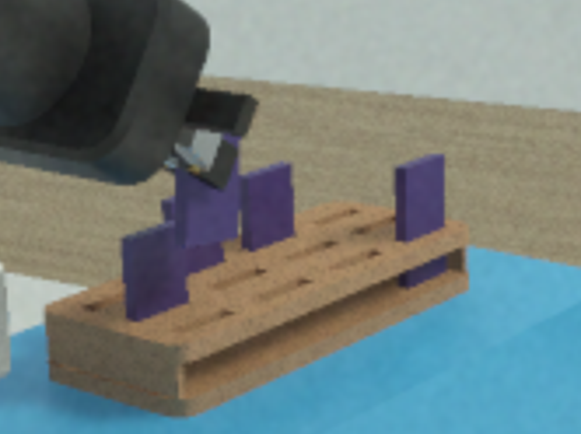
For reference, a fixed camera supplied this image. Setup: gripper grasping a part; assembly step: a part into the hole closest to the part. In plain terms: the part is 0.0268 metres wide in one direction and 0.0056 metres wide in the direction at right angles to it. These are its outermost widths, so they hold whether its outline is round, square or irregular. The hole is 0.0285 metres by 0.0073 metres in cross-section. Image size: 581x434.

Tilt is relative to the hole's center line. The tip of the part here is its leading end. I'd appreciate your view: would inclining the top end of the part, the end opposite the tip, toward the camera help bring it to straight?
Yes
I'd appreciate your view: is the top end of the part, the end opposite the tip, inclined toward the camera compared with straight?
No
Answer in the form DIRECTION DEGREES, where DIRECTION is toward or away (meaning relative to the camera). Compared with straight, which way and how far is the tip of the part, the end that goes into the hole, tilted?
toward 5
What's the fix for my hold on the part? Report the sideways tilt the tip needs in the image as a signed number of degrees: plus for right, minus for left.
4°
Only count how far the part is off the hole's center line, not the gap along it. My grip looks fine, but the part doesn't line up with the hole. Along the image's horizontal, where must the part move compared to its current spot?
To the left of it.
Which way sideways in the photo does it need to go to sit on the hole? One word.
left
